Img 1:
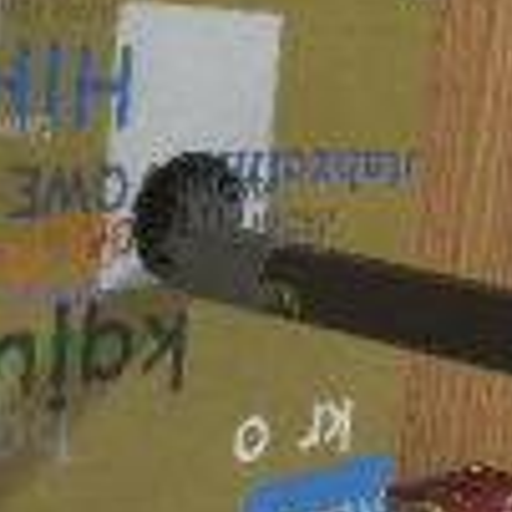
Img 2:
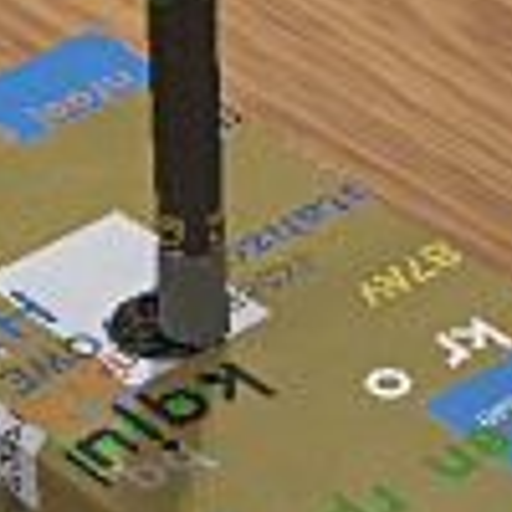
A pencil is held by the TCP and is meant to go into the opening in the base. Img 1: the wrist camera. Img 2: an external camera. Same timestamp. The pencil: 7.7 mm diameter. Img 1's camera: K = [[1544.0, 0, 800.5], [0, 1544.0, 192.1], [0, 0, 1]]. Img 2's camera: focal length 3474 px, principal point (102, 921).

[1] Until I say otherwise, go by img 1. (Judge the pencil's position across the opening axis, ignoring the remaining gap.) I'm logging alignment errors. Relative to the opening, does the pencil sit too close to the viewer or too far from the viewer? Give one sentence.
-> It sits too far from the viewer.
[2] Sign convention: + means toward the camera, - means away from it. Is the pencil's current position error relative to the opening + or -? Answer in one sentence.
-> The error is -.
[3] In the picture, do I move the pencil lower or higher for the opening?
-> Move it higher in the picture.
